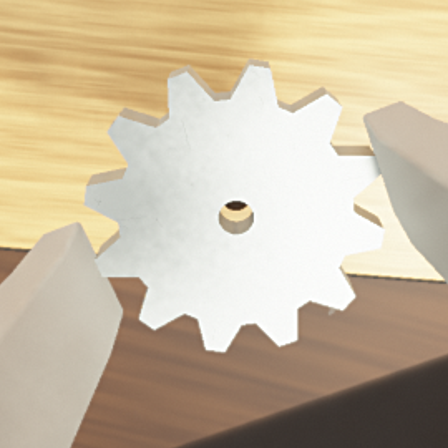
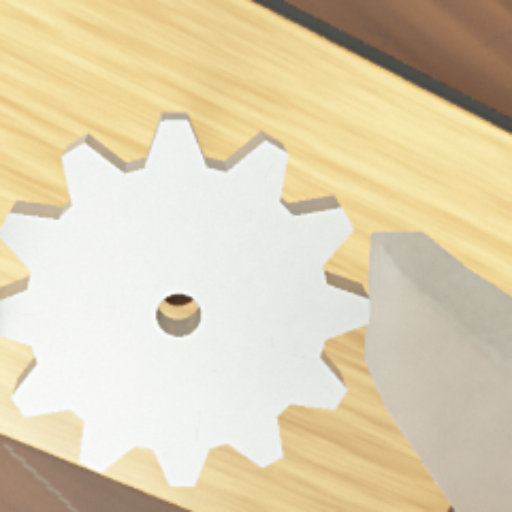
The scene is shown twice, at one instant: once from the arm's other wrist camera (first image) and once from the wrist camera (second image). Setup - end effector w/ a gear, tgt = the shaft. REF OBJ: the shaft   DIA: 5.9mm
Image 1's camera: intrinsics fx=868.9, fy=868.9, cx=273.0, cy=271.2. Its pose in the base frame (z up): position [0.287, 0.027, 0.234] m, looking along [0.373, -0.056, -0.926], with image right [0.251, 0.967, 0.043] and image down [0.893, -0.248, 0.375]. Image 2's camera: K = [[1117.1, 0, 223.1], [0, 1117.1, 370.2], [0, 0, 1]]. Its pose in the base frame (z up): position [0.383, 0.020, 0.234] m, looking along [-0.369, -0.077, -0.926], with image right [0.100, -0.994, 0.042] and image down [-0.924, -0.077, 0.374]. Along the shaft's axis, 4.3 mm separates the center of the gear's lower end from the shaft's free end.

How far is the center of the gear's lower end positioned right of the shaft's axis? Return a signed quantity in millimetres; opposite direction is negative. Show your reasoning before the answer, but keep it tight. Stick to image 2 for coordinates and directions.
Leading end at (178, 298), shaft at (178, 289)
Gap along the axis ≈ 4.3 mm
Pushed straight on, it lands at (178, 289)
Its miss has a component of 0.2 px left
Scale that way ≈ 6.86 px/mm
Offset = 0.2 / 6.86 = 0.0 mm
So: 0.0

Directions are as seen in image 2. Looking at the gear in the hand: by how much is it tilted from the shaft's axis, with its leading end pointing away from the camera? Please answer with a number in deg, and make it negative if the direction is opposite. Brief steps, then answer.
Leading end at (178, 298)
10 mm back along its center line: (178, 321)
If it were straight, that would be at (178, 321)
The difference has a component of 0.0 px away from the camera
At about 7.04 px/mm, that's 0.0 / 7.04 = 0.0 mm
Its tail end leans asin(0.0 / 10) = 0° that way
So: 0

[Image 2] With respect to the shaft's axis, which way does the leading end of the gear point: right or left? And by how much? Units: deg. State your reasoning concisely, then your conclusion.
Leading end at (178, 298)
10 mm back along its center line: (178, 321)
If it were straight, that would be at (178, 321)
The difference has a component of 0.2 px right
At about 7.47 px/mm, that's 0.2 / 7.47 = 0.0 mm
Its tail end leans asin(0.0 / 10) = 0° that way
So: 0 degrees

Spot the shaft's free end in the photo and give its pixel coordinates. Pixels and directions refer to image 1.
(235, 197)

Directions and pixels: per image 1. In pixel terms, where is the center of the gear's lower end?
(236, 204)

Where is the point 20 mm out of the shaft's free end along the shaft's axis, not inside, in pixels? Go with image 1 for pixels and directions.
(236, 233)

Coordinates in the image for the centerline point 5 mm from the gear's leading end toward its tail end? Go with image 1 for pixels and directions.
(236, 213)

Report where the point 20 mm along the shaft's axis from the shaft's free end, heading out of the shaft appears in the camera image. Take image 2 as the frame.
(179, 336)

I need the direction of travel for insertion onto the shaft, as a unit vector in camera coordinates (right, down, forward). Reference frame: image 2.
[-0.04, -0.37, 0.93]

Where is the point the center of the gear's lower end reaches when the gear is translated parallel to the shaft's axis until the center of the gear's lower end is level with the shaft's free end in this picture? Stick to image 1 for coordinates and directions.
(236, 197)
